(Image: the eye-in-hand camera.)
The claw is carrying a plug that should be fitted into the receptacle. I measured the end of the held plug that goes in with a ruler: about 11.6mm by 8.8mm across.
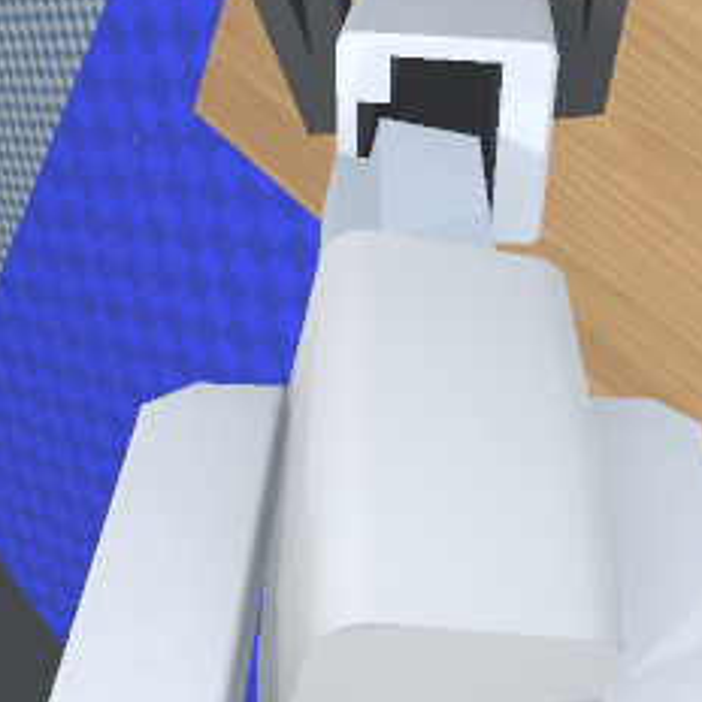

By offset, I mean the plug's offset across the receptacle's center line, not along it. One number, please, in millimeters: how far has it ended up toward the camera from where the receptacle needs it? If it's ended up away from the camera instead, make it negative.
-3.3 mm
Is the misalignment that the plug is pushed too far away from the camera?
Yes
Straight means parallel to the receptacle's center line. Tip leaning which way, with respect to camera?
Toward the camera.
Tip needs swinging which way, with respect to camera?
Away from the camera.
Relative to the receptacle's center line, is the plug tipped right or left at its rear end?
right
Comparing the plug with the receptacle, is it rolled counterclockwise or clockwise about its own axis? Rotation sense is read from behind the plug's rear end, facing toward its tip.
clockwise
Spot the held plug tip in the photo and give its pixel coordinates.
x=409, y=194
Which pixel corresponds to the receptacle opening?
x=443, y=146
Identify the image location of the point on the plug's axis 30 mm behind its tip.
x=425, y=593
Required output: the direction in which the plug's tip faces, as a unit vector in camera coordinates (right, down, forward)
[-0.07, -0.63, 0.77]
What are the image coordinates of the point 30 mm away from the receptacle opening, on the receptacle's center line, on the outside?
x=415, y=437
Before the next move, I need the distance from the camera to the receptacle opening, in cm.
6.9 cm
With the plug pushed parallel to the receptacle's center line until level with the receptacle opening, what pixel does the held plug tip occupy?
x=410, y=185
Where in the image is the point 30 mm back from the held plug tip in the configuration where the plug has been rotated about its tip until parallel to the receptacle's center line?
x=361, y=513
